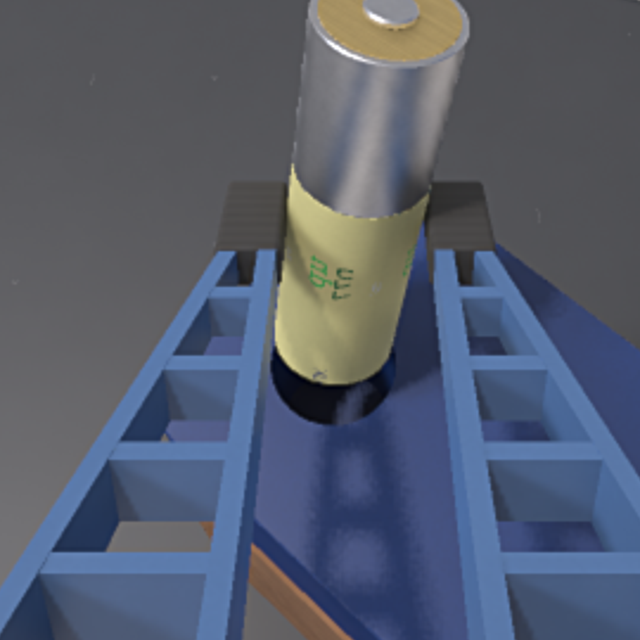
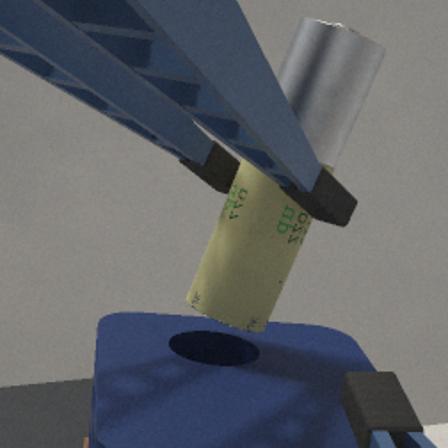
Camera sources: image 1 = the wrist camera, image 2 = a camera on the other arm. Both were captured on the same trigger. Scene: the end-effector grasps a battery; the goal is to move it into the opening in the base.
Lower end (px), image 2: [224, 315]
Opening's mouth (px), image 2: [214, 347]
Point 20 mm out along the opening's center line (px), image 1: [331, 322]
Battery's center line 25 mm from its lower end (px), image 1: [349, 243]
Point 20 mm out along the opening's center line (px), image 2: [224, 271]
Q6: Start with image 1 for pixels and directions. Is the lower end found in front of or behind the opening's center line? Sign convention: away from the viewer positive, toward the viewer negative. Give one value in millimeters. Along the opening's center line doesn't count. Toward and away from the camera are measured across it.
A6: +2.3
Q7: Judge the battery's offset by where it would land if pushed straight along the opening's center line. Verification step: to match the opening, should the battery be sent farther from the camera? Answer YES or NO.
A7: NO
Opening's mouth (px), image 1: [333, 363]
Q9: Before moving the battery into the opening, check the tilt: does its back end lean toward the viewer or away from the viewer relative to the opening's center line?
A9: Away
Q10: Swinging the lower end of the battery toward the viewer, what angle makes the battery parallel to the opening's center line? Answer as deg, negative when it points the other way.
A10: -14
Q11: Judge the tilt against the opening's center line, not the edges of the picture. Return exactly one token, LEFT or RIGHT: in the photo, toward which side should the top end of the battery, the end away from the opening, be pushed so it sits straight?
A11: LEFT
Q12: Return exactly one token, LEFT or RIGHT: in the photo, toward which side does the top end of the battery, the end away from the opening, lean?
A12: RIGHT
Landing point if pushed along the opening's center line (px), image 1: [334, 351]
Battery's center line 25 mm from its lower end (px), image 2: [264, 221]
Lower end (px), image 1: [333, 335]
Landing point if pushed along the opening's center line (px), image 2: [220, 345]
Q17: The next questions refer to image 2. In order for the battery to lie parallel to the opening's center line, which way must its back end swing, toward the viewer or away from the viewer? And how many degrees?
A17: 7° toward
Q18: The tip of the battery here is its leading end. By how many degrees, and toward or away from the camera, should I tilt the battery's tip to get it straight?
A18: 7 degrees, away from the camera.
